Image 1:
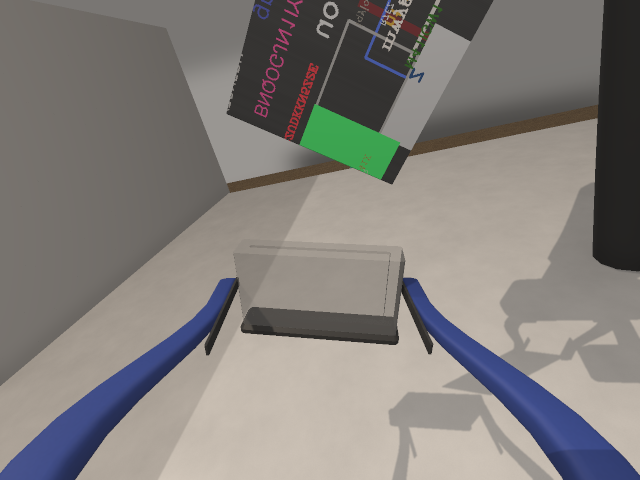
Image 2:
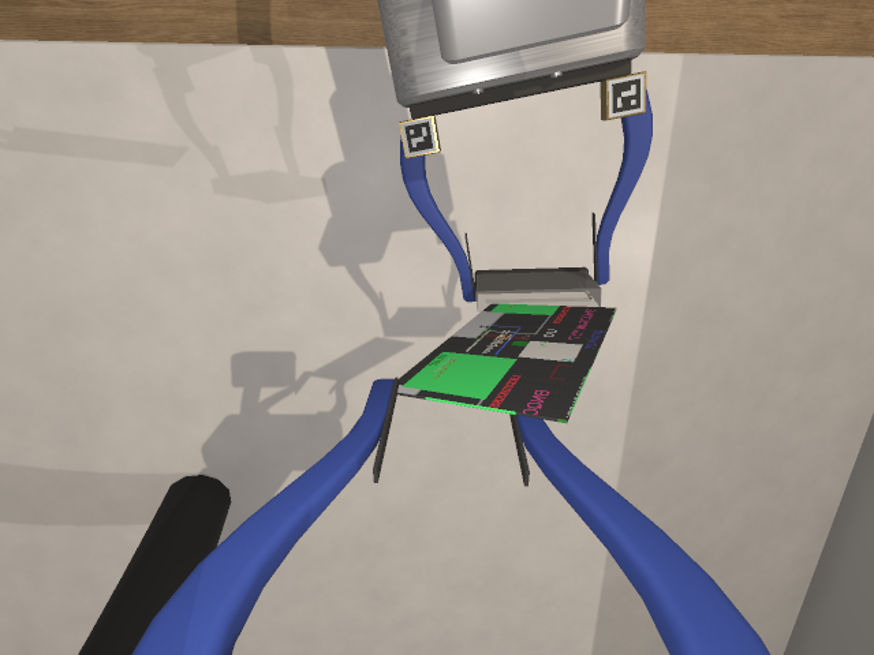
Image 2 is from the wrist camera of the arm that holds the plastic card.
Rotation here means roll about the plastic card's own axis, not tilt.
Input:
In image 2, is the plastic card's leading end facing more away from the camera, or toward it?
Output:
away
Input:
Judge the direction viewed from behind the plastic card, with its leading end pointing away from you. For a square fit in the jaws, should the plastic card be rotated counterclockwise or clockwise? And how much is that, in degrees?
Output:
8 deg clockwise
